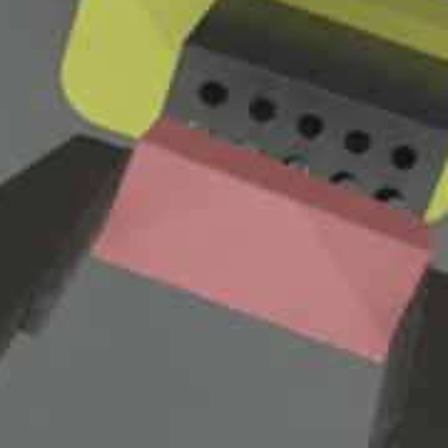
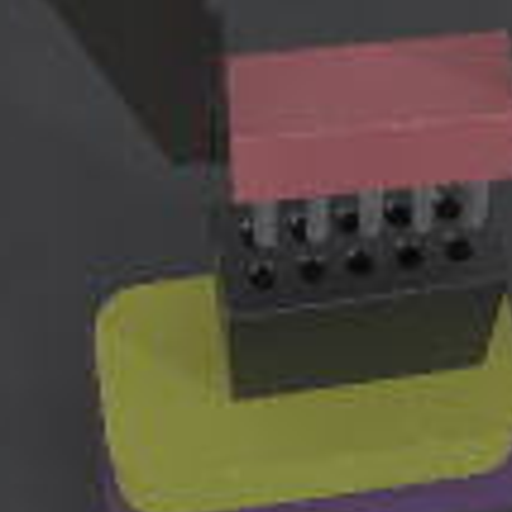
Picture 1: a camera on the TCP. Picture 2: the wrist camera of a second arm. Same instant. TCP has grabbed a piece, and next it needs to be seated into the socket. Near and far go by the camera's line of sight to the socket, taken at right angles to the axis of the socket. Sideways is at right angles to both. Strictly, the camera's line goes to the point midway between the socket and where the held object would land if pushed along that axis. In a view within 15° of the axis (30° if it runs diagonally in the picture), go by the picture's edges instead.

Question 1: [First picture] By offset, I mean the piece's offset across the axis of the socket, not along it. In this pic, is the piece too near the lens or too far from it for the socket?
Too far
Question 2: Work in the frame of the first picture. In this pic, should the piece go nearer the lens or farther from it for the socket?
Nearer
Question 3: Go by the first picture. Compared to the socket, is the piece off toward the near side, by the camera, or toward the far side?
Toward the far side, 1.8 mm.
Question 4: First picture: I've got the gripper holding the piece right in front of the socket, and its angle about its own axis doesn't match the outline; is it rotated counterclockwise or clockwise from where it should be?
It's rotated 4° clockwise from where it should be.
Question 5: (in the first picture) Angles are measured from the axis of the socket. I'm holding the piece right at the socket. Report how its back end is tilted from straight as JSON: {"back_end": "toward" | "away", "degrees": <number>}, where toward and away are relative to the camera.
{"back_end": "toward", "degrees": 9}
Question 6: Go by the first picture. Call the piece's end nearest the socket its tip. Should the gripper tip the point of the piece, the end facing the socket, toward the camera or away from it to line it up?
Toward the camera
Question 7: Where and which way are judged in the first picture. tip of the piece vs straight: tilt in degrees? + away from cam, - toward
+9°
